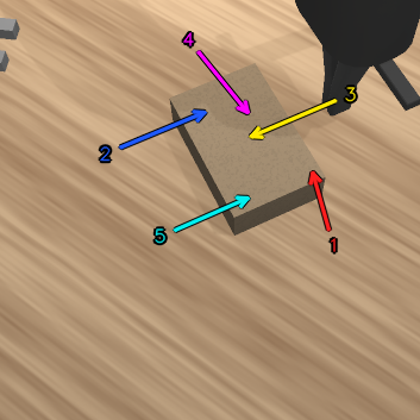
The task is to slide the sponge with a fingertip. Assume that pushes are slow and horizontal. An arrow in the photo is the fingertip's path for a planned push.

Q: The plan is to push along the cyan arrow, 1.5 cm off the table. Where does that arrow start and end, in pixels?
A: From (175, 230) to (247, 198)

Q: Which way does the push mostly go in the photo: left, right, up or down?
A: right

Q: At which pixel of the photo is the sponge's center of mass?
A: (245, 147)

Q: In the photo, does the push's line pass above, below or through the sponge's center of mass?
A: Below it

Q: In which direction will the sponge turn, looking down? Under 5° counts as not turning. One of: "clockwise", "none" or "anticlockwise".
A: anticlockwise
